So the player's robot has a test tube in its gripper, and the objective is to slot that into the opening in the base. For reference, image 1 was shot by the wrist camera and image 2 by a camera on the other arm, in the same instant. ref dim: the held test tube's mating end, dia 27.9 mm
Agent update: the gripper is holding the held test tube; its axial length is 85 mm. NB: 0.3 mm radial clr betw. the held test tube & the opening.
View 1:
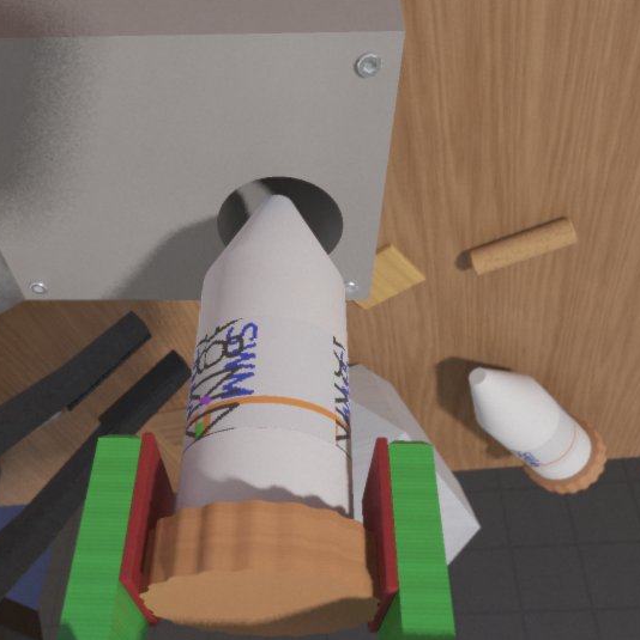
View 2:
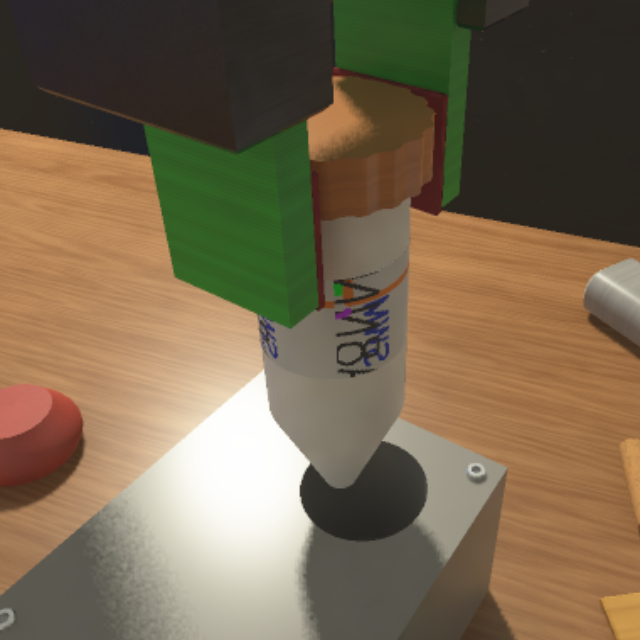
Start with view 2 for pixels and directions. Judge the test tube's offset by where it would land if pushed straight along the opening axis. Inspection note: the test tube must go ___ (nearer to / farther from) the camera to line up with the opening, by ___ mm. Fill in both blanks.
Nearer to, 3 mm
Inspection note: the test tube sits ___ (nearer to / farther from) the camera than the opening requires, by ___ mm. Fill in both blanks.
Farther from, 3 mm
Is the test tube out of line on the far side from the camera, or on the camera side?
On the far side from the camera, 3 mm.
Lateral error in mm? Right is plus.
-5 mm
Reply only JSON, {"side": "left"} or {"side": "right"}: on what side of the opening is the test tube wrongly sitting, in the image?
{"side": "left"}
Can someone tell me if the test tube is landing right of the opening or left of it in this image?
It's landing left of it.
